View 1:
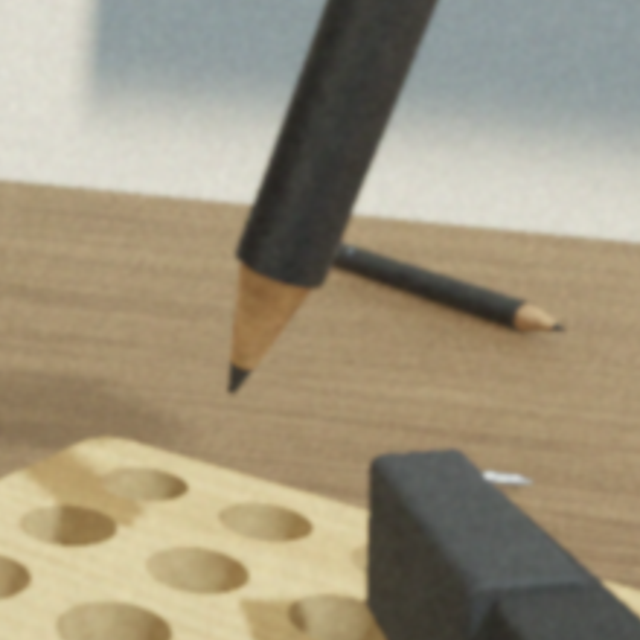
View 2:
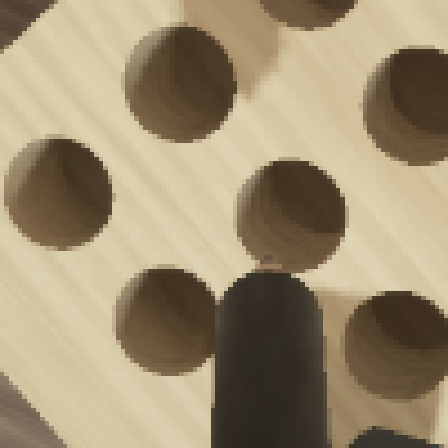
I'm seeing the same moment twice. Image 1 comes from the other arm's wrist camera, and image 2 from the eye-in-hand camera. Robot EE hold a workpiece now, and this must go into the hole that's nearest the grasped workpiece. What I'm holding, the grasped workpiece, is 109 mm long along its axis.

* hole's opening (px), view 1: [197, 569]
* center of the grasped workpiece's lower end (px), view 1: [231, 392]
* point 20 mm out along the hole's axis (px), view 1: [215, 415]
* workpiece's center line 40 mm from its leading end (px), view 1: [363, 47]
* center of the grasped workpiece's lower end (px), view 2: [268, 261]
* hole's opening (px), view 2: [290, 216]
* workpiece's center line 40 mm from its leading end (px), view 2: [269, 426]
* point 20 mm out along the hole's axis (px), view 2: [260, 249]
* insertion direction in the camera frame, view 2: [0.16, -0.34, 0.93]
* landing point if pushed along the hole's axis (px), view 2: [302, 223]
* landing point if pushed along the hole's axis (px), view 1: [210, 571]
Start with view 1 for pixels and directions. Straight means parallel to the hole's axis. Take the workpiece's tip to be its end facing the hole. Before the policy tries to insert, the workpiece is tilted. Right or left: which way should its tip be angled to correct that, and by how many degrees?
Right, 13 degrees
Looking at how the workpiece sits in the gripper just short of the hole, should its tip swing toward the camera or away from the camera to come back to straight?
Its tip should swing 6° toward the camera.
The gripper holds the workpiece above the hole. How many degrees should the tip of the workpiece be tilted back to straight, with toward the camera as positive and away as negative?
+6°
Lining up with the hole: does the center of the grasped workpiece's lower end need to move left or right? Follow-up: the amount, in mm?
left, 1.5 mm
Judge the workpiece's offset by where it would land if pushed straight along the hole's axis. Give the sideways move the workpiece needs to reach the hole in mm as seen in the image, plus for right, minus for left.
-1.5 mm
